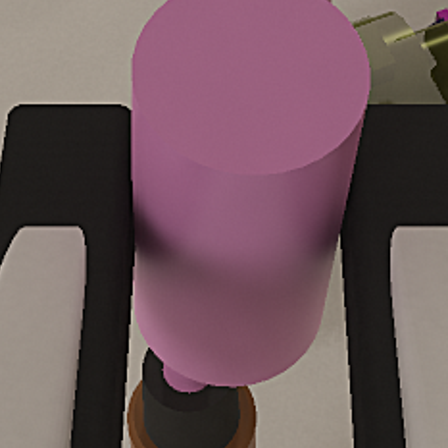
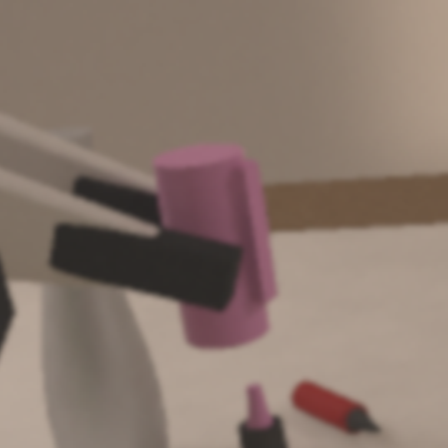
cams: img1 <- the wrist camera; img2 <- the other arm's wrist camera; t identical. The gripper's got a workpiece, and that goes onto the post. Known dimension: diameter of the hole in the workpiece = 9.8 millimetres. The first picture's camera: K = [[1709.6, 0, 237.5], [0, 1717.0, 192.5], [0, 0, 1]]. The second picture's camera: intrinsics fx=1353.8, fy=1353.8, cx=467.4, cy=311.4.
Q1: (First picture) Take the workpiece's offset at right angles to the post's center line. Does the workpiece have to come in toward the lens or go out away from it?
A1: out
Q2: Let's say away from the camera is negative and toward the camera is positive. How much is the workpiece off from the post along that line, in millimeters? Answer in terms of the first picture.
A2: +2 mm
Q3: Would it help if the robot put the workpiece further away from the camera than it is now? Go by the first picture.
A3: Yes
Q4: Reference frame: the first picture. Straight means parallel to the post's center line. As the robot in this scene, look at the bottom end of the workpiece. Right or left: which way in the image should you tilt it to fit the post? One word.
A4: right
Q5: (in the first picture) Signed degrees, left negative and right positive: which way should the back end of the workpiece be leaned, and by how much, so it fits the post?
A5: -3°
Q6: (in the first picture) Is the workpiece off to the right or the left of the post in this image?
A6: The right
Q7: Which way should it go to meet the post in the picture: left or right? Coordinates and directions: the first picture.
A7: Left
